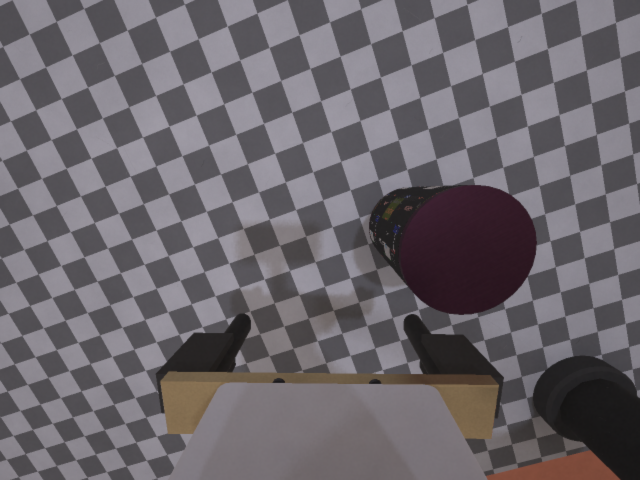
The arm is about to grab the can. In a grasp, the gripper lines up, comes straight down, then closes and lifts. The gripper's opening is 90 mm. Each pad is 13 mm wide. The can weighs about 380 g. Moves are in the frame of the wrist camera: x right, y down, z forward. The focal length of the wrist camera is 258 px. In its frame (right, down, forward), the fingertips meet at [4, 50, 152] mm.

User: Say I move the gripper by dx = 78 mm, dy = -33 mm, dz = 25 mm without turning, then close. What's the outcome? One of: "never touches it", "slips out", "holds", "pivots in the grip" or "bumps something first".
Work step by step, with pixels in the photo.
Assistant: Open fingertips: [373, 264] and [505, 263]
Their height above the table: 78 mm
Way in: clear.
The fingers overlap it by 32 mm from their tips.
Width at the pads: 70 mm
Once gripped, the pads press on it about 10° from head-on.
Weight: about 380 g
Center of mass: [429, 235], 16 mm horizontally from the middle of where it's gripped
The pads can hold that.
Answer: holds

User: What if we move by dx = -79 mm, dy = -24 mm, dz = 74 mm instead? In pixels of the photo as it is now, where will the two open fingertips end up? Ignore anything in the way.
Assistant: [183, 269] and [285, 269]

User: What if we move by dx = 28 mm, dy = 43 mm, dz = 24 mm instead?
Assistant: [300, 374] and [432, 375]
